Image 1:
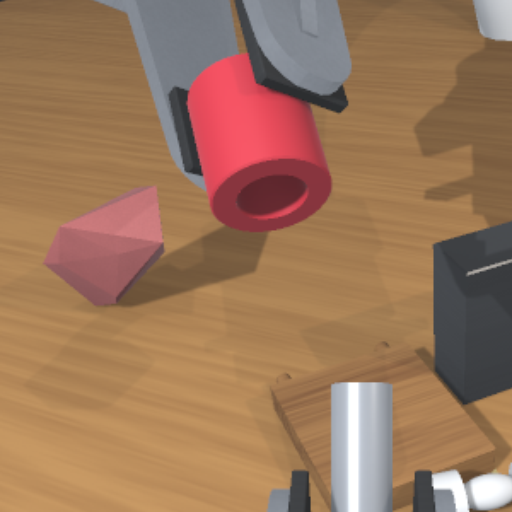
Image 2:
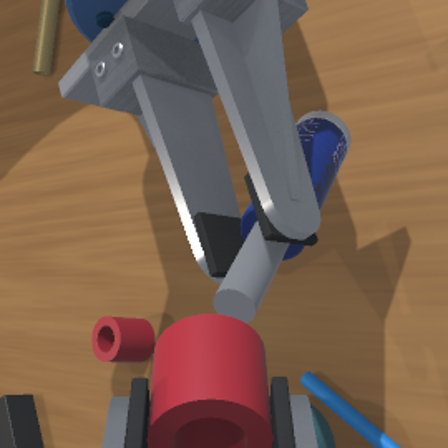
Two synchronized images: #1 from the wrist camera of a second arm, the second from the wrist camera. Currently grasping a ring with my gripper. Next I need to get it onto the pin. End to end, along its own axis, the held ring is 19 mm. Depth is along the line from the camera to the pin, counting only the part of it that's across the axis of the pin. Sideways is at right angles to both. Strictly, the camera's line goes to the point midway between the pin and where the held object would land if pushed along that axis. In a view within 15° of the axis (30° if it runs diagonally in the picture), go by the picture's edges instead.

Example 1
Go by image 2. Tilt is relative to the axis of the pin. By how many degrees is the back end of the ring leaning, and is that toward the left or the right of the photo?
18.7°, toward the right.

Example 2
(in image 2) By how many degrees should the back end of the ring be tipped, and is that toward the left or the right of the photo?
18.7°, toward the left.

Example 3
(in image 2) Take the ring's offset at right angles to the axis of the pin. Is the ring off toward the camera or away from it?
toward

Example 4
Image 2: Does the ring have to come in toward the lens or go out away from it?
out

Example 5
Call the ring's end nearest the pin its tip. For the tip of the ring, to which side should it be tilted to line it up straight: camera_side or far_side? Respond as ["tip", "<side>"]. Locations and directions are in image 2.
["tip", "camera_side"]

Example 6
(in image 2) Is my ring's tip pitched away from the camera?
Yes.

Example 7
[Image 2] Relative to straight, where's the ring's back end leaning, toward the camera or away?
It's leaning toward the camera.
